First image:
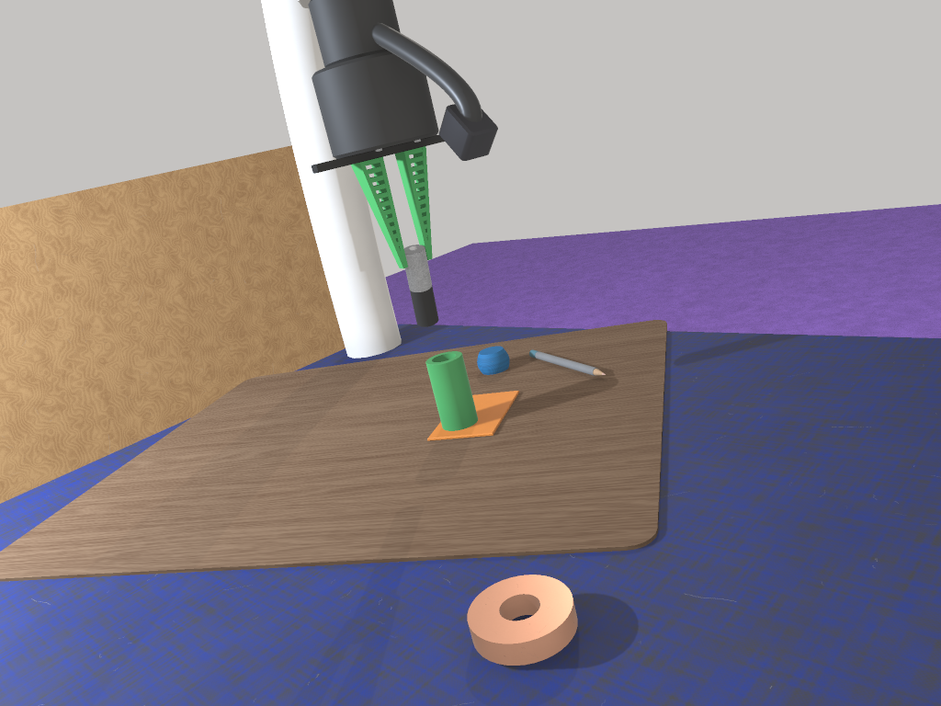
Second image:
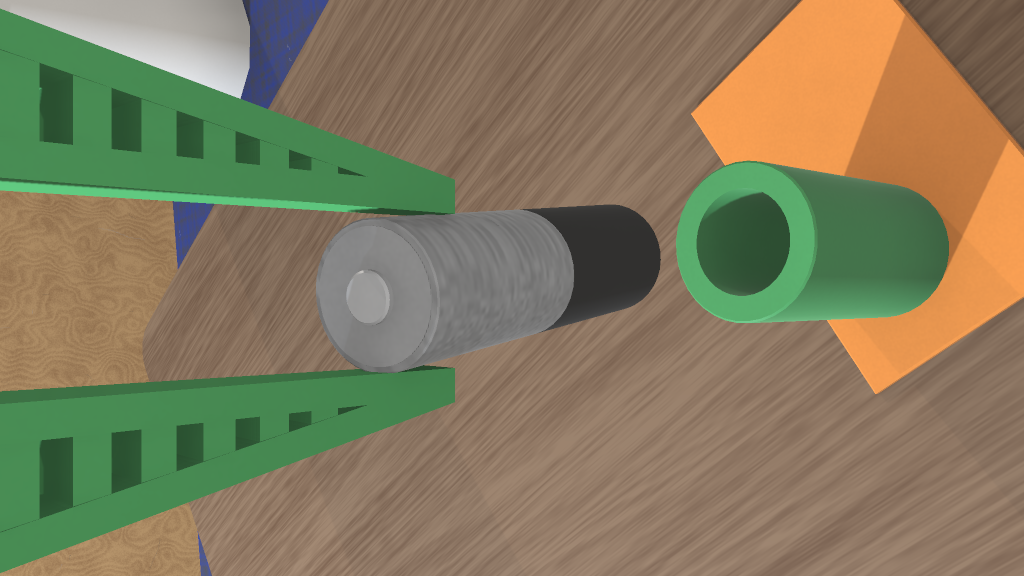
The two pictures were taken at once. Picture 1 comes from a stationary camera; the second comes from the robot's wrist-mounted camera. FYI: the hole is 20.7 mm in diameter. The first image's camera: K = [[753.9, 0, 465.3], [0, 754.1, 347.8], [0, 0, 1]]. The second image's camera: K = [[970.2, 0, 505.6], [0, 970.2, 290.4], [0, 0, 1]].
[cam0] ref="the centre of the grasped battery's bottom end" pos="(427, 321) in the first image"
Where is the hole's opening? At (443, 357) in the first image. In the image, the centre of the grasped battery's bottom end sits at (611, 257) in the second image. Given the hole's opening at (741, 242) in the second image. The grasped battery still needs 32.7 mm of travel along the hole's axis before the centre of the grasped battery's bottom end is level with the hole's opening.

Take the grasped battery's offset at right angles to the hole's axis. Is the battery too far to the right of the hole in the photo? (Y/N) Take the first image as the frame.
N
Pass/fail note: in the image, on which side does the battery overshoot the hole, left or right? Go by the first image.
Left
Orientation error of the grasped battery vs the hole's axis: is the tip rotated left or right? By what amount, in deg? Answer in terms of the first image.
Left, 2°
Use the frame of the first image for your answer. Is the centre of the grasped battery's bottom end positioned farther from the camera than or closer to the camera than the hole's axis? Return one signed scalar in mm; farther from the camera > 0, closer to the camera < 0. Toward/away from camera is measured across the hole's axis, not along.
2
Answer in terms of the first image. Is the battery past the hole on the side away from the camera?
Yes
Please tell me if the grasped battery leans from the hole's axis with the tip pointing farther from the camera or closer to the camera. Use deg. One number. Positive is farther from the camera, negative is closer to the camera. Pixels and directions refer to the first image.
16
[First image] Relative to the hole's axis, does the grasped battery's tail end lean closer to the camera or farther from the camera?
Closer
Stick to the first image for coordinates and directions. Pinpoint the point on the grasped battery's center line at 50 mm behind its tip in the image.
(416, 266)
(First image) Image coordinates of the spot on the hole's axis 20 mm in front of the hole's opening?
(438, 335)
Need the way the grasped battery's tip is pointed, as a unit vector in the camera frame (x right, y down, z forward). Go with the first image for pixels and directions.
[0.15, 0.84, 0.52]
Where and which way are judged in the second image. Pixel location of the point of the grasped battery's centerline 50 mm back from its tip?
(447, 284)
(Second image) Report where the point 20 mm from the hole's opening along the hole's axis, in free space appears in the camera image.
(679, 238)
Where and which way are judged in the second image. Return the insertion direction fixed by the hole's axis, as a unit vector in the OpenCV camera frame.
[0.72, 0.00, 0.69]
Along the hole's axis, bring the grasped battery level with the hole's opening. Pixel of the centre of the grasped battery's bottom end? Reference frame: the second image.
(719, 261)
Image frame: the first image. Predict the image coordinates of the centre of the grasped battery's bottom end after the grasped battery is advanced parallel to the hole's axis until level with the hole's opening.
(437, 358)
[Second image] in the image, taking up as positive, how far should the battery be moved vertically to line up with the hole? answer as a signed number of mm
+4 mm
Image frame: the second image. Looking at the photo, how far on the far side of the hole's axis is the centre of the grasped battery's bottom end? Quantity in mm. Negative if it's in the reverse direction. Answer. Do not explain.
5
